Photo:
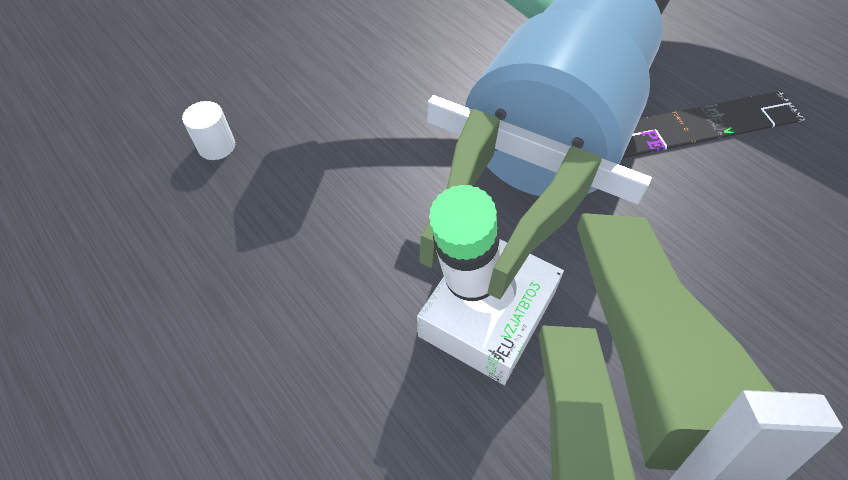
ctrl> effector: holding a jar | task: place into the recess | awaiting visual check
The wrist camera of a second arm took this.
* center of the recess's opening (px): [487, 286]
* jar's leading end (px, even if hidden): [472, 276]
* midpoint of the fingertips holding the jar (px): [461, 268]
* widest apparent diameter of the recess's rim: 59 px
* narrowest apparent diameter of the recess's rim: 51 px
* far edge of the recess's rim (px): [490, 261]
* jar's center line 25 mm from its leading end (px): [468, 252]
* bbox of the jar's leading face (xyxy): [450, 255, 495, 297]
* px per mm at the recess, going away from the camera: 2.1
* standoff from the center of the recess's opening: 0.009 m
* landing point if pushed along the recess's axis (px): [471, 286]

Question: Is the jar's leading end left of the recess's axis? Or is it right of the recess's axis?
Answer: left

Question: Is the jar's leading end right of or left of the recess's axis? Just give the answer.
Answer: left

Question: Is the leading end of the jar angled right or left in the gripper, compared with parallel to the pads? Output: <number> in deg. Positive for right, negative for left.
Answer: 3

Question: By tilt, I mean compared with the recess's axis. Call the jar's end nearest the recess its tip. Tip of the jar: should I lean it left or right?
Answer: Left.

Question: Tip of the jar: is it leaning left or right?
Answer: Right.

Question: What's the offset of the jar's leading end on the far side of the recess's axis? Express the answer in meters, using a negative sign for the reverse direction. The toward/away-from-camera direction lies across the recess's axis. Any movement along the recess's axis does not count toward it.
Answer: -0.001

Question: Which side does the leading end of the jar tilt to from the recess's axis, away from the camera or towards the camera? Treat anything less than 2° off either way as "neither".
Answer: away
